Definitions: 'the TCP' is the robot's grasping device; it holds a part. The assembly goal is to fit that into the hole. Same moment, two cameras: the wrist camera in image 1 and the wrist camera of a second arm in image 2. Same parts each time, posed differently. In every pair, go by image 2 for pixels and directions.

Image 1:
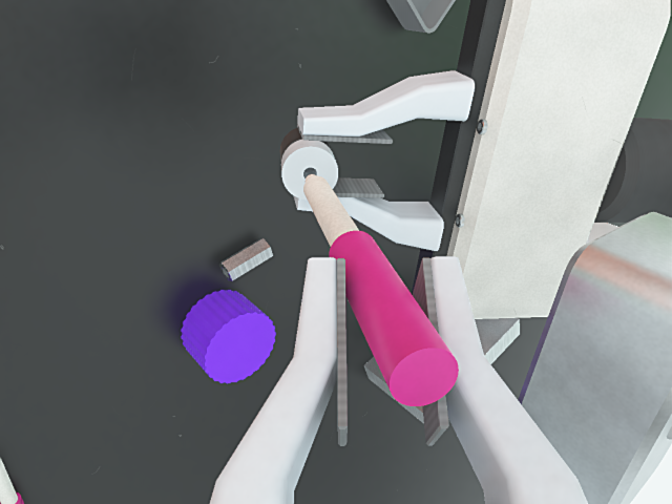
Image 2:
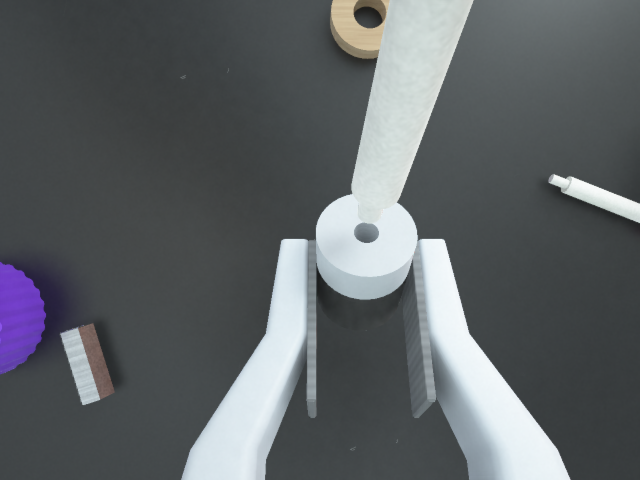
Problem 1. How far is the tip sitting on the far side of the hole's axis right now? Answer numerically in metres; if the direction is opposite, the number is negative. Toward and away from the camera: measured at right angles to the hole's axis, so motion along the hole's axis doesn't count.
0.0000

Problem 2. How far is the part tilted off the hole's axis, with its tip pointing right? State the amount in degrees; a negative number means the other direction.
-4

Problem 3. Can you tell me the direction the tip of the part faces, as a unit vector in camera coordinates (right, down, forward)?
[-0.06, 0.47, 0.88]

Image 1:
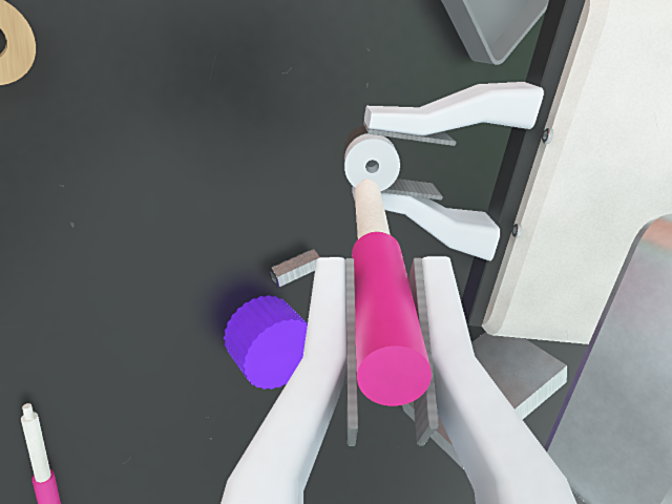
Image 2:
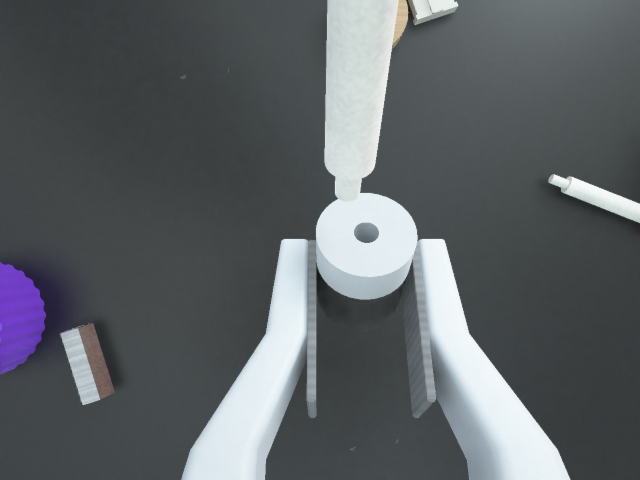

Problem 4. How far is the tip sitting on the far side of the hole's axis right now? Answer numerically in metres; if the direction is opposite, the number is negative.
0.0013

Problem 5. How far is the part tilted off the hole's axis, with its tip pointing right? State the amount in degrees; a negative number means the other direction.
0

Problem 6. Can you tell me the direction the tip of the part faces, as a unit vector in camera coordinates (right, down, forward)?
[-0.01, 0.56, 0.83]

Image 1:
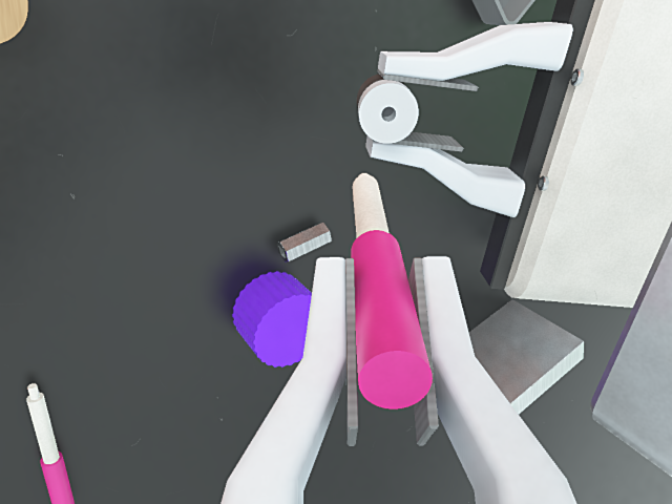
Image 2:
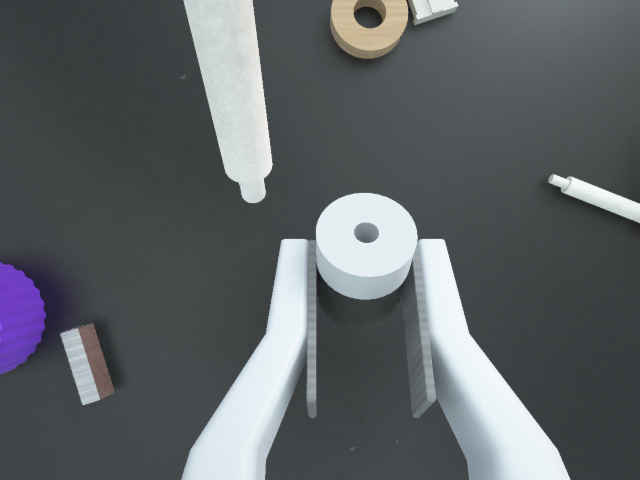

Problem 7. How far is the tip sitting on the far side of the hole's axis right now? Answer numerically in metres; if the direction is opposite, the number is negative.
0.0054

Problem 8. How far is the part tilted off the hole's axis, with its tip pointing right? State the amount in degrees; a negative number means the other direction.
0

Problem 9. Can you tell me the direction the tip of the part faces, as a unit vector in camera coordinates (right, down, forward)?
[0.00, 0.55, 0.83]

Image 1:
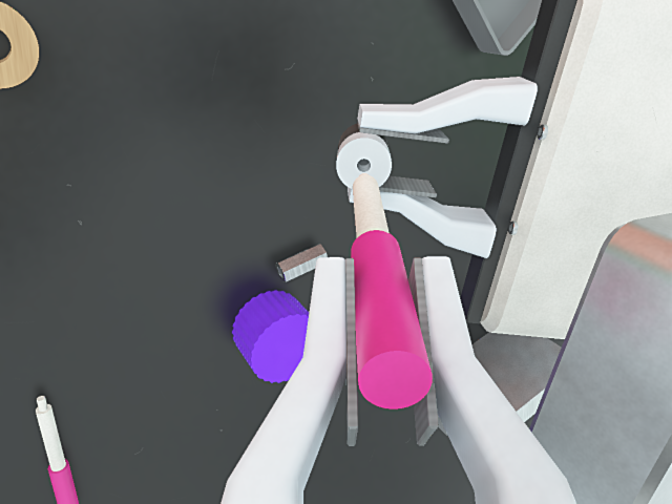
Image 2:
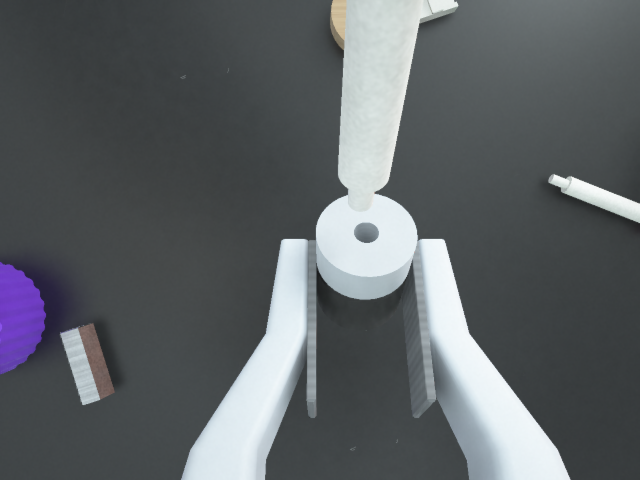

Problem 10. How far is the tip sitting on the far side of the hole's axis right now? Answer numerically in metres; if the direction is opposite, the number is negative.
-0.0005

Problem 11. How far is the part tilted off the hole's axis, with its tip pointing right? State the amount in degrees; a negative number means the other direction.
-1

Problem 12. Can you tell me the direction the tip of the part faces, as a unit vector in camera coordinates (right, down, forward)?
[0.00, 0.52, 0.85]
